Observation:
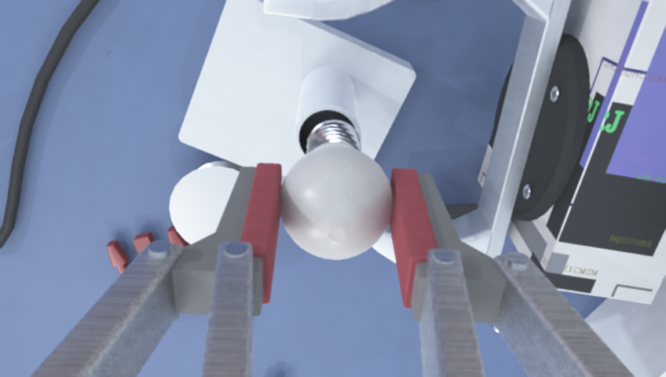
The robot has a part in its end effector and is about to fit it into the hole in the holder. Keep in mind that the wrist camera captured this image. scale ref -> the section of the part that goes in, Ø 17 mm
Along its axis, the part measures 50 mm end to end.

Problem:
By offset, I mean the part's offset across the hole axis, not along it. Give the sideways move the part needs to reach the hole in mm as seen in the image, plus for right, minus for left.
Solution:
-2 mm
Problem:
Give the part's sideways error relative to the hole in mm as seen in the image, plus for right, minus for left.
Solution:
+2 mm
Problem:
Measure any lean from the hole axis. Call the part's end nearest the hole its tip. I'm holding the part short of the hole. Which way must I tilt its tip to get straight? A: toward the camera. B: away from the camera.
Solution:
B
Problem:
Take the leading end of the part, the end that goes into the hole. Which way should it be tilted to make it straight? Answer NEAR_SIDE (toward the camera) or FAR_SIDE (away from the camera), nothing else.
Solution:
FAR_SIDE
